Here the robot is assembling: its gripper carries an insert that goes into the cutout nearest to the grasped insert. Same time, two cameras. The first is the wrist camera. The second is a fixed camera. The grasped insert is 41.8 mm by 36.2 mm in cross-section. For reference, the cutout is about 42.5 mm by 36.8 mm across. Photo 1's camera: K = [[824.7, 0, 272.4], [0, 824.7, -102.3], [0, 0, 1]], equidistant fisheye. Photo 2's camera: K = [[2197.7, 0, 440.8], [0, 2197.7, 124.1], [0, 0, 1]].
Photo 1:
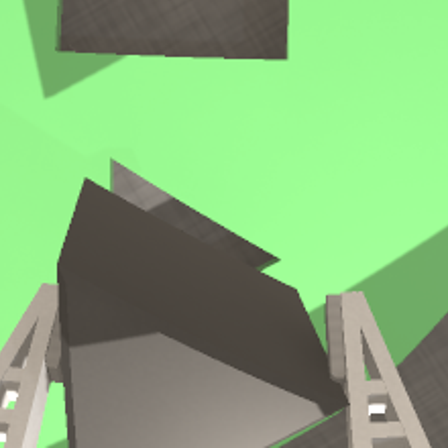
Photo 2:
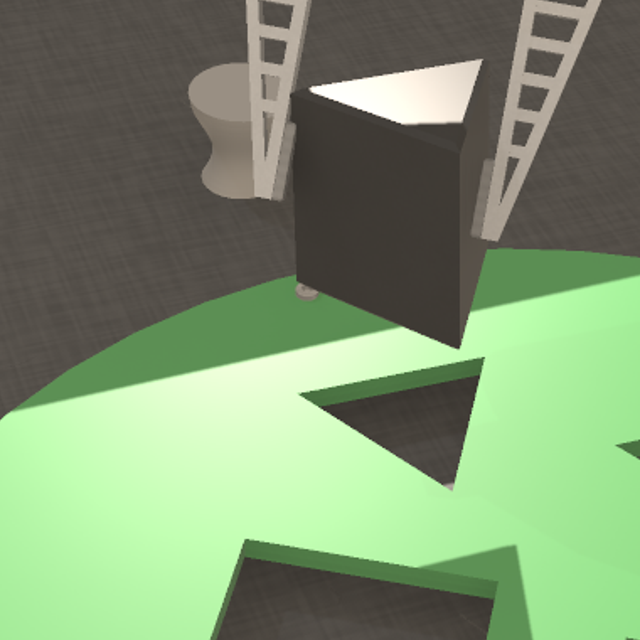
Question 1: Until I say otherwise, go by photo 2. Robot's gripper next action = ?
Tilt the insert's rear end 4 degrees right and 8 degrees towards the camera, pivoting on its leading end. Move the insert 1.0 mm right and 1.0 mm away from the camera. Then slide it straight in.
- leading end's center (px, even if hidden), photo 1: x=158, y=289
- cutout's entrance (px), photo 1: x=166, y=257
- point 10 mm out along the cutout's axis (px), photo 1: x=162, y=267
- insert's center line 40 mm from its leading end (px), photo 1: x=160, y=401
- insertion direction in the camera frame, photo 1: [-0.06, 0.22, 0.97]
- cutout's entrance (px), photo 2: x=411, y=412
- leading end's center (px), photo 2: x=414, y=295
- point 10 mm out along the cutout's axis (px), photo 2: x=414, y=375
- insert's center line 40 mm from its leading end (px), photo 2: x=413, y=115
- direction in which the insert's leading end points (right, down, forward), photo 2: [0.00, 0.90, 0.44]
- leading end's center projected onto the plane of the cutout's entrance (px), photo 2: x=406, y=415
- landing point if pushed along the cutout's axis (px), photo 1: x=169, y=252
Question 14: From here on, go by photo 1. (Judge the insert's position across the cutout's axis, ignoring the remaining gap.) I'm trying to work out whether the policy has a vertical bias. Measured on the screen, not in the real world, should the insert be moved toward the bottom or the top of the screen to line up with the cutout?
Bottom
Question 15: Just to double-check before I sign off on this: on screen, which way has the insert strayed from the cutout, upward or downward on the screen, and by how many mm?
Upward, 1.1 mm
